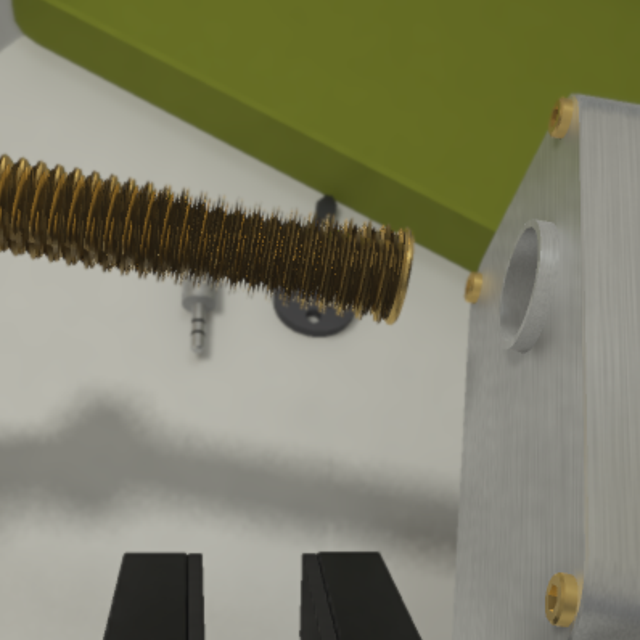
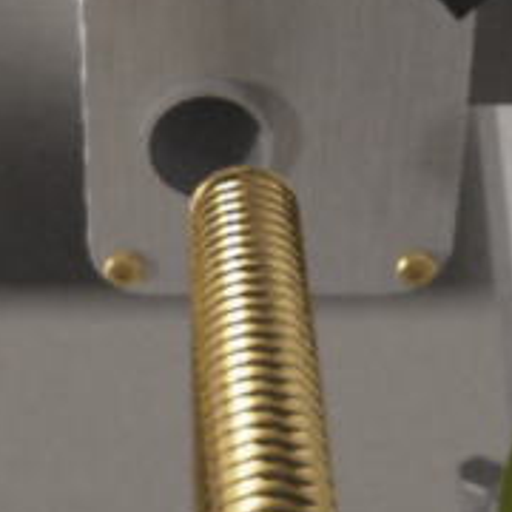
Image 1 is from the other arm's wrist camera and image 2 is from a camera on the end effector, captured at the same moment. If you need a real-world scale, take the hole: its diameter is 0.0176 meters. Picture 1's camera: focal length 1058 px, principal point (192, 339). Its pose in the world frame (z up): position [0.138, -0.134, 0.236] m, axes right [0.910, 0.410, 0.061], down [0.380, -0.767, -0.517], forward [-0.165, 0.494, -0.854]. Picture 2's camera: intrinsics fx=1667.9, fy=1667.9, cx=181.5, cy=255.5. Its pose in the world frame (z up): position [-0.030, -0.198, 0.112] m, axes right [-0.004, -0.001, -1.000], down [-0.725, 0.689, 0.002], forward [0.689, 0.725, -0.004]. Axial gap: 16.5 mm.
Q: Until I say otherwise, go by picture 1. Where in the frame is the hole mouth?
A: (518, 284)

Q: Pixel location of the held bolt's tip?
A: (402, 277)

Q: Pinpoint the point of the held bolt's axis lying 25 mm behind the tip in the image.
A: (245, 248)

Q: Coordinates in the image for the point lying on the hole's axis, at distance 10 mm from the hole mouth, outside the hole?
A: (452, 272)

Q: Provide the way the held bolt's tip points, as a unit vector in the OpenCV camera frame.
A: [0.98, 0.19, -0.04]

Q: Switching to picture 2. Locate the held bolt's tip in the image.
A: (244, 211)

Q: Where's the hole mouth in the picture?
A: (206, 148)

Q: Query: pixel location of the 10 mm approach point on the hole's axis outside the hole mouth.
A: (208, 181)

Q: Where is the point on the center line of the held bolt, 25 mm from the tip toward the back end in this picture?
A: (251, 311)

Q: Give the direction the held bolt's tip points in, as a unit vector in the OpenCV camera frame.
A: [0.00, -0.54, 0.84]

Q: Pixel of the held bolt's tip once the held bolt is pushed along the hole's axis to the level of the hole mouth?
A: (240, 154)

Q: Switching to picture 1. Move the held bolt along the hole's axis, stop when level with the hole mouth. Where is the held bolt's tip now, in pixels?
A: (508, 297)

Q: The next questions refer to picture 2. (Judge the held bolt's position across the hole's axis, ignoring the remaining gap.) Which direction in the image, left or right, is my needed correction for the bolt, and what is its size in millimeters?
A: Left, 4.9 mm

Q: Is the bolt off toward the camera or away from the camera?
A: away from the camera

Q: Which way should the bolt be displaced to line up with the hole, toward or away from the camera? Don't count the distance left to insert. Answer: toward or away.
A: toward

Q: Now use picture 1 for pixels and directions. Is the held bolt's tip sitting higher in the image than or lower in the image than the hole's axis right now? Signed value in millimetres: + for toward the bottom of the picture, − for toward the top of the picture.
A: 2.2

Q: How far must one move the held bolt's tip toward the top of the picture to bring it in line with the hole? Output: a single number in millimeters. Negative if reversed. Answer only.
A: 2.2
